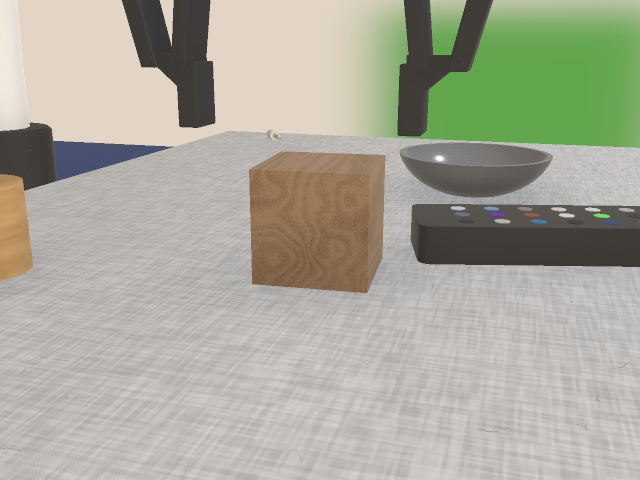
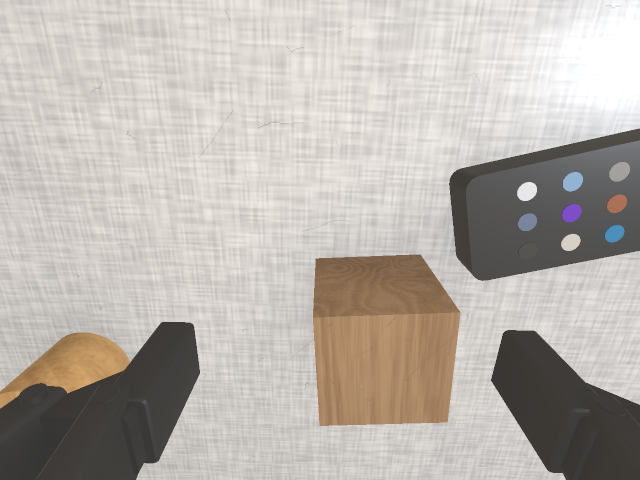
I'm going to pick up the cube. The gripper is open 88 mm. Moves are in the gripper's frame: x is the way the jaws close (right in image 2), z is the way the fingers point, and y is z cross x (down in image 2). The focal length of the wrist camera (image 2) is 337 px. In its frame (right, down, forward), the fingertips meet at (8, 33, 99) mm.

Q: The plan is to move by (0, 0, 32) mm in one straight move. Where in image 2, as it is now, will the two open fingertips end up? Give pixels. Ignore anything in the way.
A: (226, 295) and (456, 300)

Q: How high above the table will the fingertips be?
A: 26 mm

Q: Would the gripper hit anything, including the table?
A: No
